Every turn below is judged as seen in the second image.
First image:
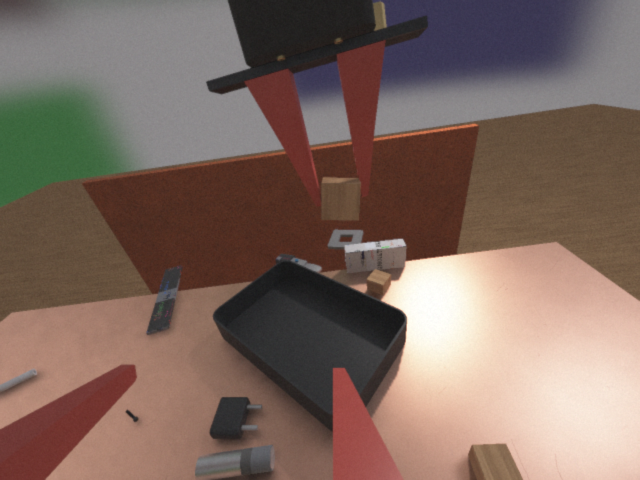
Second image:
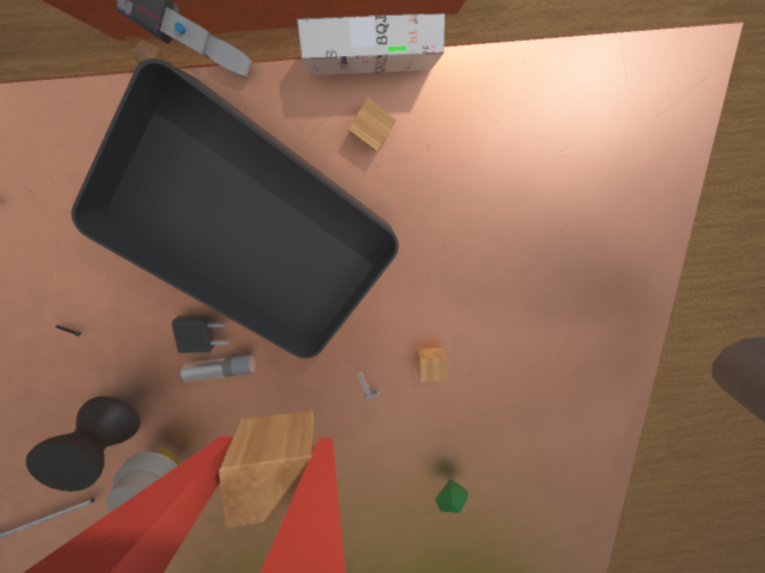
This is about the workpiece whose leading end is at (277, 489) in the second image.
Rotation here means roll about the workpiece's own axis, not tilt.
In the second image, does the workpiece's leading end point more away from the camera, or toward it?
away

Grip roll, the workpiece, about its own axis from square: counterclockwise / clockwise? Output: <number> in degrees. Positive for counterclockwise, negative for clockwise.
13
